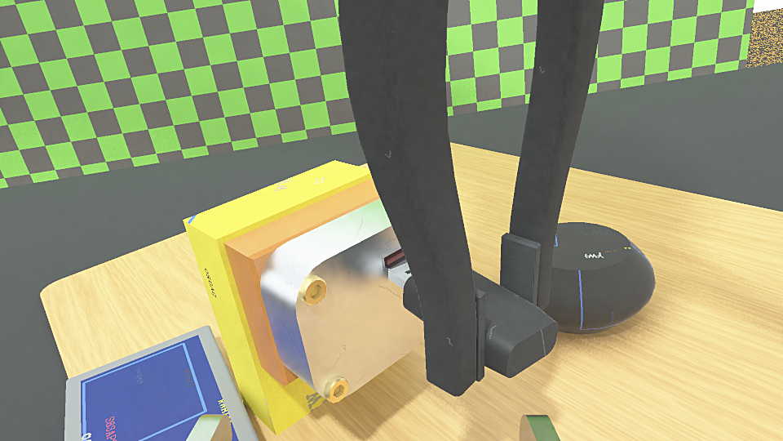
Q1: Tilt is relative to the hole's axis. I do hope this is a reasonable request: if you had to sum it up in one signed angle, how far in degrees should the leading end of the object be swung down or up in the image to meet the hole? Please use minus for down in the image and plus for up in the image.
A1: -7°
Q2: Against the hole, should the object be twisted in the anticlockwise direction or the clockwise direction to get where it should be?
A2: anticlockwise
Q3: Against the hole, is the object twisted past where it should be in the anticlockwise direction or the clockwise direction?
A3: clockwise
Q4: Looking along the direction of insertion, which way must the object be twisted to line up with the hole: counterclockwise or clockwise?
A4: counterclockwise
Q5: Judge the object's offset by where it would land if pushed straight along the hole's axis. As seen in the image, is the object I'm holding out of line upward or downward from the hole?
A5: downward
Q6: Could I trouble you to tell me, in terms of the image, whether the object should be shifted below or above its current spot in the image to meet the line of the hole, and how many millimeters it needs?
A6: Above, 3 mm
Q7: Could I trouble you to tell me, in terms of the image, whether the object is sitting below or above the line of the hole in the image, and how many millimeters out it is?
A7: Below, 3 mm
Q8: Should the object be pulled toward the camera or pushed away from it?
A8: pulled
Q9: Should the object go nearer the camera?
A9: Yes
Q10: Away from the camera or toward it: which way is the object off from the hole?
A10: away
